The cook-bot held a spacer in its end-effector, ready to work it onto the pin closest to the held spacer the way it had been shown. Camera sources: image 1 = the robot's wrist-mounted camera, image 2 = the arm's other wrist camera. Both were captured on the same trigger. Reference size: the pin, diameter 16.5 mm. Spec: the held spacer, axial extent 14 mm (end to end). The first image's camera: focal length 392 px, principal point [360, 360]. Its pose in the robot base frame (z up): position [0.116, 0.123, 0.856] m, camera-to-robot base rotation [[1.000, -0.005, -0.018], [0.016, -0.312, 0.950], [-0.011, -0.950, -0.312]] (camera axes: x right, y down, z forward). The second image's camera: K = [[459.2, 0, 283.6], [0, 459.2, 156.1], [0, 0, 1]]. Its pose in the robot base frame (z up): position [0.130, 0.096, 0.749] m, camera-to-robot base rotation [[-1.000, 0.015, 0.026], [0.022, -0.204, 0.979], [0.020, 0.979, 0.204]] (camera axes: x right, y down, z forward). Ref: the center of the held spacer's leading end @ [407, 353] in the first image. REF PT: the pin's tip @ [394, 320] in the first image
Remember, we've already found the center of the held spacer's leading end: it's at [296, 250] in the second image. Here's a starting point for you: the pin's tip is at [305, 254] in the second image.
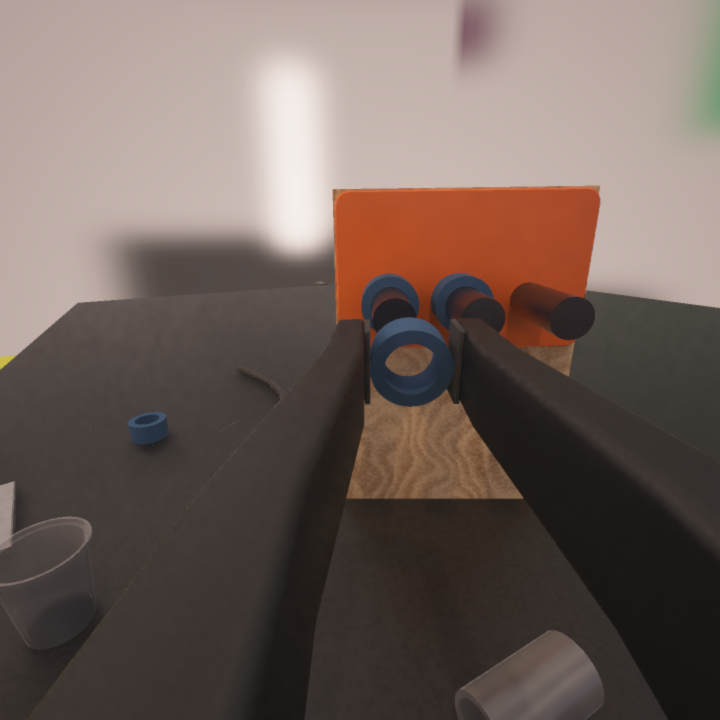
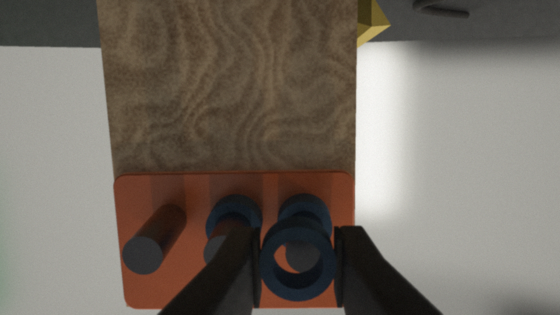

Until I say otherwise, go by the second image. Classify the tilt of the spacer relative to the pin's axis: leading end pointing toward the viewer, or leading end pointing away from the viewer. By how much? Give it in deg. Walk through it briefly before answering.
If it were straight, the spacer would be seen about 23° from end-on
It's seen about 19° from end-on
Its rear end leans 23 - 19 = 4° toward the viewer, so its leading end points away from the viewer
Answer: 4° away
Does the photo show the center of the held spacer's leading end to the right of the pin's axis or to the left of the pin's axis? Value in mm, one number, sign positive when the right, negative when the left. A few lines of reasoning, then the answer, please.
Leading end at [296, 250], pin at [305, 254]
Gap along the axis ≈ 15.5 mm
Pushed straight on, it lands at [296, 234]
Its miss has a component of 8.5 px to the left
Scale that way ≈ 2.52 px/mm
Offset = 8.5 / 2.52 = 3.4 mm
Answer: -3.4
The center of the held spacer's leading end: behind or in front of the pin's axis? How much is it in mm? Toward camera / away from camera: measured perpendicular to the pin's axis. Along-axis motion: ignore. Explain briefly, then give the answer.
The second image: leading end at [296, 250], pin at [305, 254]
The first image: leading end at [407, 353], pin at [394, 320]
Let g be the gap along the axis, d the offset away from the second image's camera, and s the offset to the right in the second image
s ≈ -3.4 mm
In the second image it looks -1.5 mm out along the axis: 0.4 g + 0.91 d + 0.02 s = -1.5
In the first image it looks 12.3 mm out along the axis: 0.23 g - 0.93 d - 0.28 s = 12.3
Solving: g = 15.5 mm, d = -8.4 mm
Answer: 8.4 mm in front
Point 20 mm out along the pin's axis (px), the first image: [398, 333]
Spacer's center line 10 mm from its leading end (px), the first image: [410, 364]
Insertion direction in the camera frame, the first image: [0.02, -0.31, 0.95]
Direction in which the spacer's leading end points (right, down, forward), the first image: [0.03, -0.38, 0.93]
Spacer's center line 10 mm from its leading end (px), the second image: [297, 260]
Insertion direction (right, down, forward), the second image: [0.02, -0.20, 0.98]
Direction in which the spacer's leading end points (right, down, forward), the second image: [0.01, -0.13, 0.99]
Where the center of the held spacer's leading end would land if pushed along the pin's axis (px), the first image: [403, 341]
